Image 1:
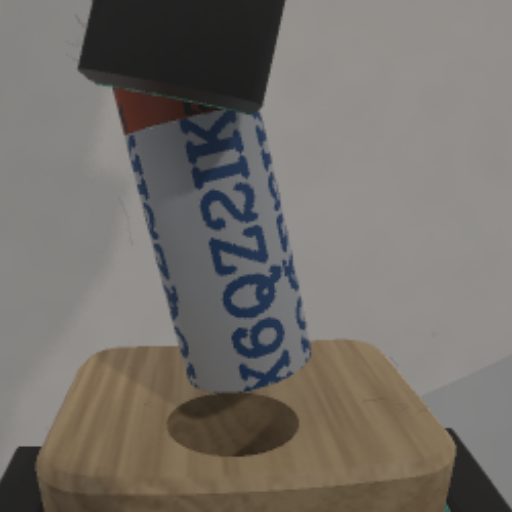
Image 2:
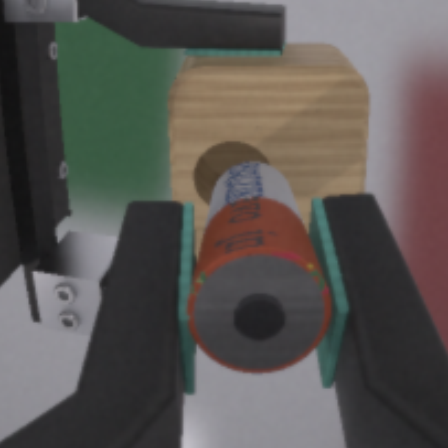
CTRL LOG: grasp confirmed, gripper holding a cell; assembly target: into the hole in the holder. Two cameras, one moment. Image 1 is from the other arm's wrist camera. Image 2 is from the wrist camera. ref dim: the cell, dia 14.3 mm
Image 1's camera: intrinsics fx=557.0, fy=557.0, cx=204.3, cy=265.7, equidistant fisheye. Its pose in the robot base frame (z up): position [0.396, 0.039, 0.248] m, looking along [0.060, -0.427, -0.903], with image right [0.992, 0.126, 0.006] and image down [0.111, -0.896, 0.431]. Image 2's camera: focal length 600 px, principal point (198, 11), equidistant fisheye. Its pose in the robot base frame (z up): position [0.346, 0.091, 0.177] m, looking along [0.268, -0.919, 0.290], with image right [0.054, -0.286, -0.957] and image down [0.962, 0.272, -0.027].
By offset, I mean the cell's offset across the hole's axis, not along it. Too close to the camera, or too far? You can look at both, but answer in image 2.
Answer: Too far.
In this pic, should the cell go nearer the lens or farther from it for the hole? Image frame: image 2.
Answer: Nearer
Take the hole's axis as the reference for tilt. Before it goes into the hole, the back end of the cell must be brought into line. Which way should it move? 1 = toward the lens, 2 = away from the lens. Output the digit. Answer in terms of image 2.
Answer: 2
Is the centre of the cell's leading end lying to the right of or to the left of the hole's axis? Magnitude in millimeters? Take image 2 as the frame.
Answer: 4 mm right
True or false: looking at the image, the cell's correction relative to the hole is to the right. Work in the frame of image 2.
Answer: False
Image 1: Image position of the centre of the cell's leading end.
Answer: (249, 365)
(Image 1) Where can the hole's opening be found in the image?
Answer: (232, 421)
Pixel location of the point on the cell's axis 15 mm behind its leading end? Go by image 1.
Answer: (219, 237)
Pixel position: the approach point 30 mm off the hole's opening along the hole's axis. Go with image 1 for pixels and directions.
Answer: (228, 142)
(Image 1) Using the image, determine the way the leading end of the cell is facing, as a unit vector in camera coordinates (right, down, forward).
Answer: [0.23, 0.95, 0.21]
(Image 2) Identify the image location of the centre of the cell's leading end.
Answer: (252, 200)
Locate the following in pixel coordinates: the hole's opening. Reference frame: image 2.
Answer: (232, 178)
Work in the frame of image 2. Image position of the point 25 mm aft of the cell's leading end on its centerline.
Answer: (254, 241)
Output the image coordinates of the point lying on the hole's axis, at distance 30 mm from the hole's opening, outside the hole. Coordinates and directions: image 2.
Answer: (227, 260)
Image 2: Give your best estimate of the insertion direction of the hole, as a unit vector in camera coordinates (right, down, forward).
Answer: [0.08, -0.13, 0.99]
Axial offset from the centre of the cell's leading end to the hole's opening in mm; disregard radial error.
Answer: 5 mm
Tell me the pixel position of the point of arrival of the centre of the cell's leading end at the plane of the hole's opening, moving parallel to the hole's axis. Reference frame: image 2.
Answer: (252, 188)
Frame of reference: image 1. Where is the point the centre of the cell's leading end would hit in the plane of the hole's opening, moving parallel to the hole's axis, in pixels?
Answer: (249, 405)
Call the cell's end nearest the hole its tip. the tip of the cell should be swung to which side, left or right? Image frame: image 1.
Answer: left
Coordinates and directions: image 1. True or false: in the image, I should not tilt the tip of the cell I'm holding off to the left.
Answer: False
